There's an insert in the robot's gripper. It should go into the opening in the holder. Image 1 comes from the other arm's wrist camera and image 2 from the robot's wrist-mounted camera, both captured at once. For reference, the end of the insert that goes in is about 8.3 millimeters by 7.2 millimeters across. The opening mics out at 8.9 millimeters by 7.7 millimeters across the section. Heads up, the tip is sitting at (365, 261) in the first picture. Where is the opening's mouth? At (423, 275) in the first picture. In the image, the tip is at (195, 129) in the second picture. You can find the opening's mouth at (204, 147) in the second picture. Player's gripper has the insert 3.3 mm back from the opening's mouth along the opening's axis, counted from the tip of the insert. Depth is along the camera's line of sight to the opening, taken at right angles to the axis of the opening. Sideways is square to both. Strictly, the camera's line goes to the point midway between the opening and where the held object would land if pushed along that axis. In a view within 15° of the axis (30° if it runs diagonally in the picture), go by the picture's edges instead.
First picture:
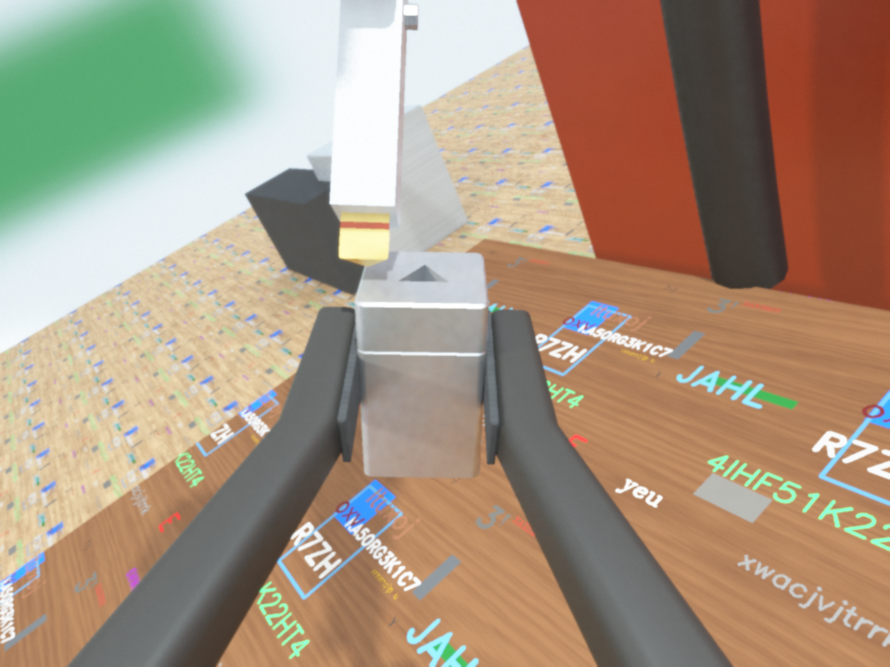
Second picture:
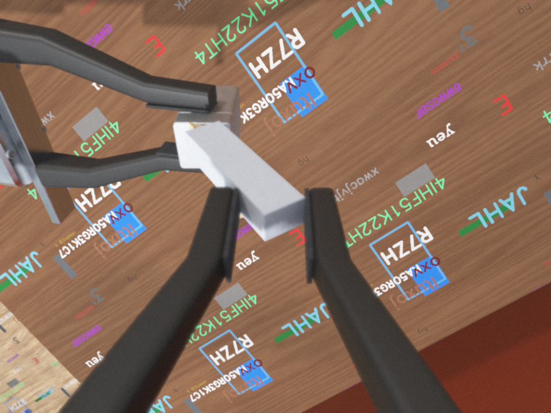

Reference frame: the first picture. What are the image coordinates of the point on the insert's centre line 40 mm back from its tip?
(374, 43)
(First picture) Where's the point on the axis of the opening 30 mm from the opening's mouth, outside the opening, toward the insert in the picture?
(423, 99)
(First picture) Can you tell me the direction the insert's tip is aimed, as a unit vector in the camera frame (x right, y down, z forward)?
[-0.03, 0.99, -0.10]
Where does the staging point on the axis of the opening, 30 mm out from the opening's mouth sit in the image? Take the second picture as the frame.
(191, 190)
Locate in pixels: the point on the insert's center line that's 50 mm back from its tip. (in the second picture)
(261, 196)
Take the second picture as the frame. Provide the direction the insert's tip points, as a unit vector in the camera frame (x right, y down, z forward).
[-0.55, -0.54, 0.63]
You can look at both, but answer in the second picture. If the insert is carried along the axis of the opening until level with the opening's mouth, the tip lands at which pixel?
(196, 125)
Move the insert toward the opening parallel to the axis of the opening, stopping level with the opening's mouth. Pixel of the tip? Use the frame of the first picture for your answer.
(365, 279)
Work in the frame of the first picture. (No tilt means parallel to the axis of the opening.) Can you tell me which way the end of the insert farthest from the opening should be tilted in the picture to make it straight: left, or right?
Left
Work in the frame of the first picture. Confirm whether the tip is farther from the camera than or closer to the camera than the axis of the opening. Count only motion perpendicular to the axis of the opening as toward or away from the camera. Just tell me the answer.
closer
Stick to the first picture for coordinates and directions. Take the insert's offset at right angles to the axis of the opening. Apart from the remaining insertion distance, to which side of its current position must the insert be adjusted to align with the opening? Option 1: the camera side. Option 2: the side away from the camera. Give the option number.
2
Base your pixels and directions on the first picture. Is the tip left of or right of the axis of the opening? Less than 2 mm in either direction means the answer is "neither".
left
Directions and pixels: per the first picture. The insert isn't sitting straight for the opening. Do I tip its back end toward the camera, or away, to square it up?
Toward
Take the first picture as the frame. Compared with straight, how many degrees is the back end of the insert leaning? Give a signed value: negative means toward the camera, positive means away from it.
+34°
